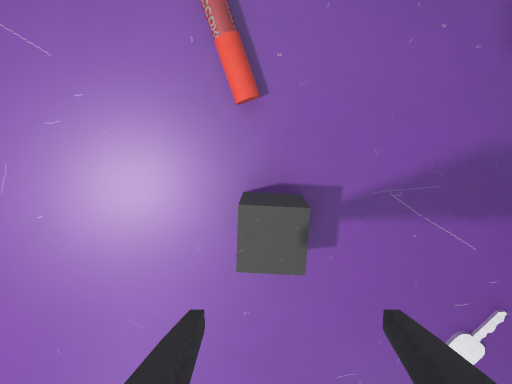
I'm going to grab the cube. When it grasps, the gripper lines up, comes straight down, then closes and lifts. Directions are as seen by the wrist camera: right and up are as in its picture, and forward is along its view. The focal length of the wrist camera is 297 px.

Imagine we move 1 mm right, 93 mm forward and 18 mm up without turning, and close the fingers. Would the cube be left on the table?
No

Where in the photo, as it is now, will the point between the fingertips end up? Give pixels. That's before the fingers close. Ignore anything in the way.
(277, 233)

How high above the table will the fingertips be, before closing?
15 mm
